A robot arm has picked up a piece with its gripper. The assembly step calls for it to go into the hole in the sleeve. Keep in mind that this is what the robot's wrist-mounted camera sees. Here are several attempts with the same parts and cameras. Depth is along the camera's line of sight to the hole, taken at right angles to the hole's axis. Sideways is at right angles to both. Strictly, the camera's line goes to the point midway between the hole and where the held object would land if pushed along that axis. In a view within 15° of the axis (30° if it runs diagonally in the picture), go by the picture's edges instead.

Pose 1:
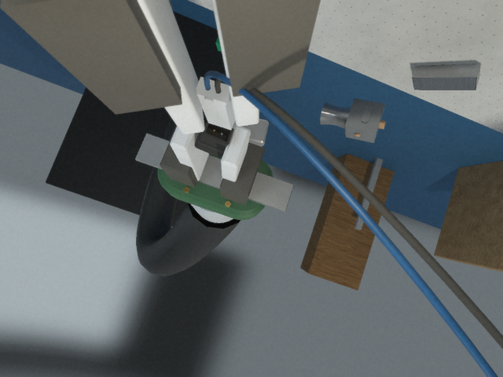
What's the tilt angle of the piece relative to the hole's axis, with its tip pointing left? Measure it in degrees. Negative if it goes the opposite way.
-18.6
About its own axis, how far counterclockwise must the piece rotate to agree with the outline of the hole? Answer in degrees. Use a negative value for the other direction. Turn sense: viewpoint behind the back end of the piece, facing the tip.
0.2
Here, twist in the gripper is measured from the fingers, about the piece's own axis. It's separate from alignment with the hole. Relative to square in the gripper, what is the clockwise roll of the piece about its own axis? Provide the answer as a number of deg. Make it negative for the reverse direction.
27.4
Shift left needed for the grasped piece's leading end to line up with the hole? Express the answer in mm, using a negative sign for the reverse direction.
-1
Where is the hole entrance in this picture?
[218, 131]
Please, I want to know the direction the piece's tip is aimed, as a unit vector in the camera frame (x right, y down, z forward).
[0.02, 0.19, 0.98]
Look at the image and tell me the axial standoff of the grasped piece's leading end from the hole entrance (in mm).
12

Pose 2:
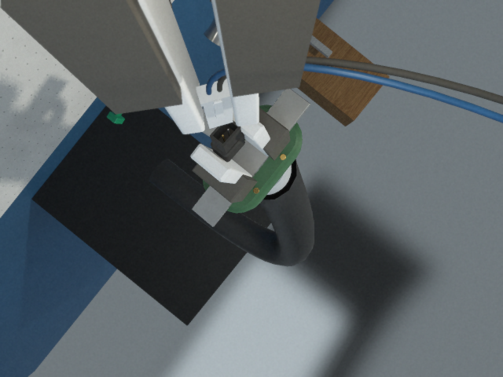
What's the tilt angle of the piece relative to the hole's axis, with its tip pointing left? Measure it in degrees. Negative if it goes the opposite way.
2.3
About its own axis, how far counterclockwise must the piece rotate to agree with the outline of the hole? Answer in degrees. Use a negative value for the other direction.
32.3
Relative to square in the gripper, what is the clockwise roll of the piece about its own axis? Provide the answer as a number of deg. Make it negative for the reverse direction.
-9.6
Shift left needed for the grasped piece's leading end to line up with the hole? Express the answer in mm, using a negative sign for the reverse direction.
-1
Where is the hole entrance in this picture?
[225, 131]
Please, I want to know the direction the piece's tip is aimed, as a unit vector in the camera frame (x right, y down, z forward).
[-0.05, 0.15, 0.99]
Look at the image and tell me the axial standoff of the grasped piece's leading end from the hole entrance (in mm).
12

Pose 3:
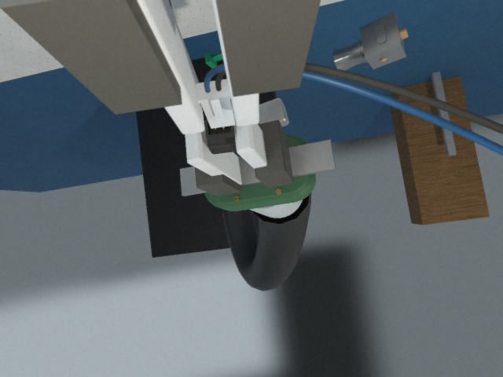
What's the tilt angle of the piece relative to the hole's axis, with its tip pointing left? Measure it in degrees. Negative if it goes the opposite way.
0.0
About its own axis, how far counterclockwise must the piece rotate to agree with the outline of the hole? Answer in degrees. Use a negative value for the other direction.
-1.5
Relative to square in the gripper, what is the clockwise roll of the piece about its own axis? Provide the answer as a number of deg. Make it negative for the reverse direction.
0.0
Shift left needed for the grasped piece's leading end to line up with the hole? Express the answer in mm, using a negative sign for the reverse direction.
3
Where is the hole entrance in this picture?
[219, 126]
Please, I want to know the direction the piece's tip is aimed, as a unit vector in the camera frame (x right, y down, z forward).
[0.02, 0.19, 0.98]
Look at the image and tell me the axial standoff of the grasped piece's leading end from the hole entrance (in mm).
10

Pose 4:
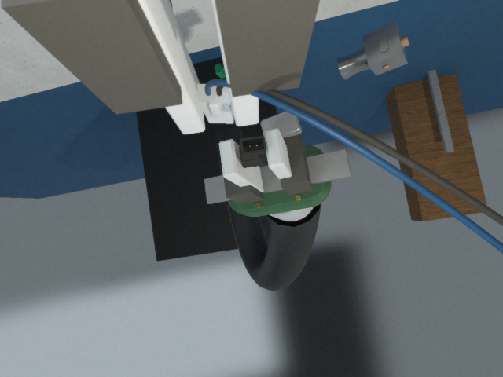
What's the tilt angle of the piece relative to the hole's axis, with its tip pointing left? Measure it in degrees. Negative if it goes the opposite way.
0.0
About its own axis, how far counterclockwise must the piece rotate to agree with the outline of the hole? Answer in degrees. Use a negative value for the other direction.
10.0
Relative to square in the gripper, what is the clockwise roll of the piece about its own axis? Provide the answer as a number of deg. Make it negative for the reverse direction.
10.0
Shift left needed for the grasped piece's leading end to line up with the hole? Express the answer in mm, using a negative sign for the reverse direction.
-13
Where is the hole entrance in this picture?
[253, 144]
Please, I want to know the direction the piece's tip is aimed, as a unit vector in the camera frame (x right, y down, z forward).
[0.00, 0.07, 1.00]
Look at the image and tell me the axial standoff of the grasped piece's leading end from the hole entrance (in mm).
30

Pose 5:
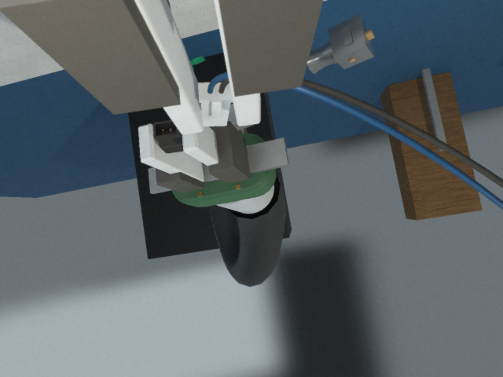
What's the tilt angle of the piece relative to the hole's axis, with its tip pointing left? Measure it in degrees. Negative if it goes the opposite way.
7.9
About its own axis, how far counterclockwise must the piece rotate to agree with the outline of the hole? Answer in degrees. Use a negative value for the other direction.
2.6
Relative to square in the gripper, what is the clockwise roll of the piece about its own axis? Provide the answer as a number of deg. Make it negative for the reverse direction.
2.9
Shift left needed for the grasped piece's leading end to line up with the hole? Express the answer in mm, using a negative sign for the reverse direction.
24
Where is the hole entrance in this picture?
[165, 128]
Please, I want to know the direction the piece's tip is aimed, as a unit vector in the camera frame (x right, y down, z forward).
[-0.16, 0.16, 0.97]
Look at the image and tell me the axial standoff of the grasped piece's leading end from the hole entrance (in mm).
26
